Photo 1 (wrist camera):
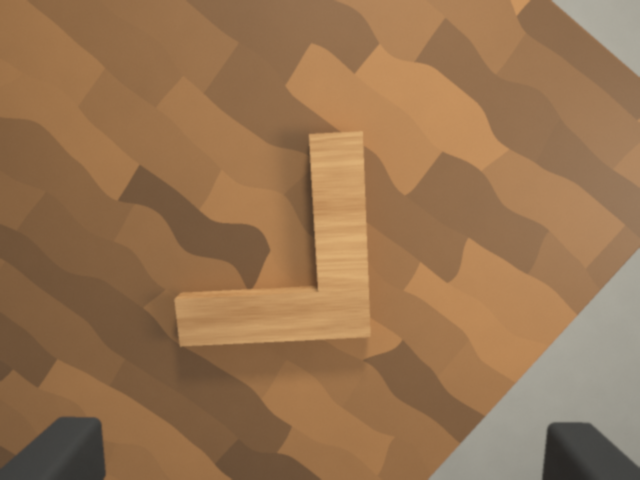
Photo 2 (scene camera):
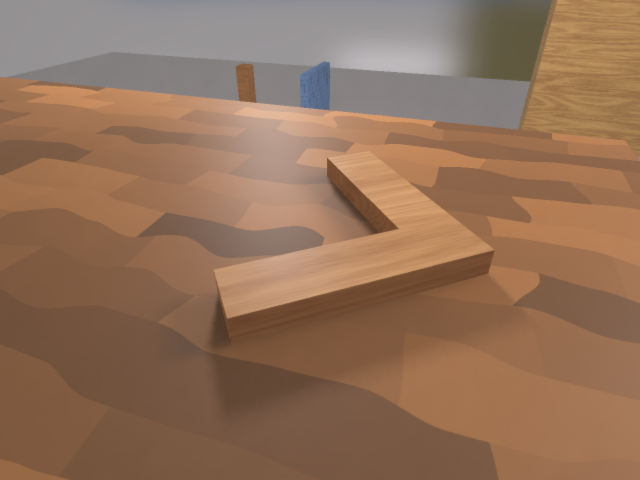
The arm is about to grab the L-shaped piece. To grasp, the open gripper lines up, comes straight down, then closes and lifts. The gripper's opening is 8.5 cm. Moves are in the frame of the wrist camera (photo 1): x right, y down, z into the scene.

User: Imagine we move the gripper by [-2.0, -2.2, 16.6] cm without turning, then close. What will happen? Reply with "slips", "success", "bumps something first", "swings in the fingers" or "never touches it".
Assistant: bumps something first

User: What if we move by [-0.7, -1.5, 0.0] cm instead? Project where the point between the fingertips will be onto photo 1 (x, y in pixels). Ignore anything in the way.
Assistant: [285, 374]

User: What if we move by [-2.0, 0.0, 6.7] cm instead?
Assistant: [262, 362]

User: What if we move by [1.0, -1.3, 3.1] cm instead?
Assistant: [362, 348]

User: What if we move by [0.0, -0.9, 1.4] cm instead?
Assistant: [322, 382]

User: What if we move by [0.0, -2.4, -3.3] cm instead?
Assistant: [324, 377]

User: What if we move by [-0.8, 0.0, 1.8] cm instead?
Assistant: [288, 416]

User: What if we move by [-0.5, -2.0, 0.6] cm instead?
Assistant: [296, 343]

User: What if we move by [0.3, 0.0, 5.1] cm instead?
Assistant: [332, 376]
